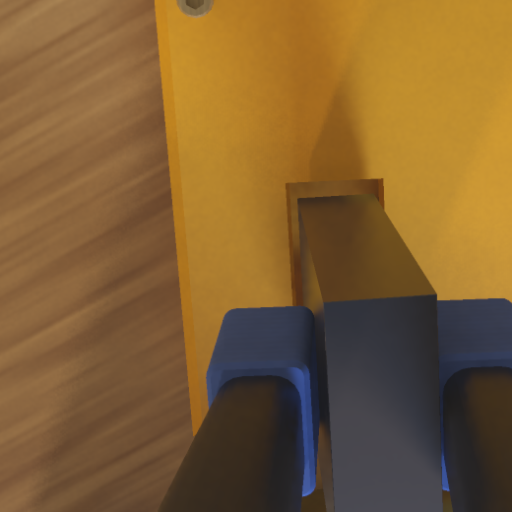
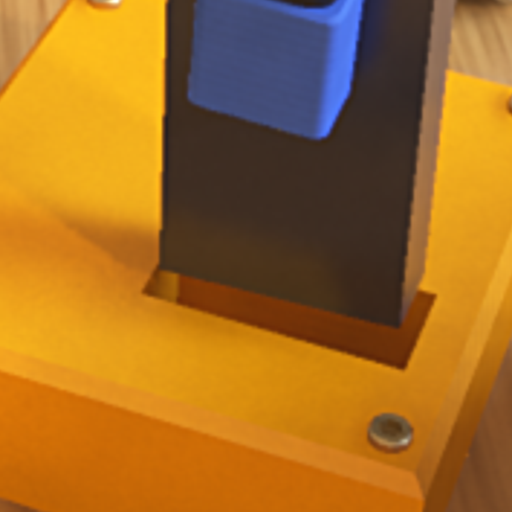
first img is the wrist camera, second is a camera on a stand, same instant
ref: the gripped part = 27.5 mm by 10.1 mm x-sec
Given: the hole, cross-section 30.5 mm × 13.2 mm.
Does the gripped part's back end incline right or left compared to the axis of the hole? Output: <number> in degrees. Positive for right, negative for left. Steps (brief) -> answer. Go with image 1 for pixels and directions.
Tip at (340, 295)
30 mm back along its center line: (364, 372)
If it were straight, that would be at (346, 386)
The difference has a component of 18.4 px right
At about 9.26 px/mm, that's 18.4 / 9.26 = 2.0 mm
Its back end leans asin(2.0 / 30) = 4° that way, so its tip points left
Answer: 4
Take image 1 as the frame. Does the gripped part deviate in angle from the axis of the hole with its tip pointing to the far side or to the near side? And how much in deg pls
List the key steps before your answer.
If it were straight, the gripped part would be seen about 19° from end-on
It's seen about 17° from end-on
Its back end leans 19 - 17 = 2° to the near side, so its tip points to the far side
Answer: Far side, 2°
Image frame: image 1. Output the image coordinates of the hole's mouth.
(339, 288)
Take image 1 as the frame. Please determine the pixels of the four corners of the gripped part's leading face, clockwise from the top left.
(297, 198), (373, 193), (381, 388), (308, 393)
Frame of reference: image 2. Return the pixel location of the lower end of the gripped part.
(291, 272)
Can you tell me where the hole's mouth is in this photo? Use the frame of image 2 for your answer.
(289, 294)
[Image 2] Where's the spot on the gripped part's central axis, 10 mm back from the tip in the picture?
(296, 198)
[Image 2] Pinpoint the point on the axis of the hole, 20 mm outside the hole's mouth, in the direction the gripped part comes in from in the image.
(304, 153)
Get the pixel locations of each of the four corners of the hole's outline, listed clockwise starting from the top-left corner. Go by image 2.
(181, 222), (437, 294), (404, 371), (140, 293)
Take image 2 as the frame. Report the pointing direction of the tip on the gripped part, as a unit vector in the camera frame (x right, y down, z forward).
[-0.02, 0.82, 0.58]
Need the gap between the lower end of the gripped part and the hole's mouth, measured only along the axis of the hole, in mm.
3.1 mm
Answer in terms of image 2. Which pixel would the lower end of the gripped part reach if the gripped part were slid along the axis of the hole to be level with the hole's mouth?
(289, 293)
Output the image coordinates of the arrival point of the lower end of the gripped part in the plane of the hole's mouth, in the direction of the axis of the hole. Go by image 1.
(339, 288)
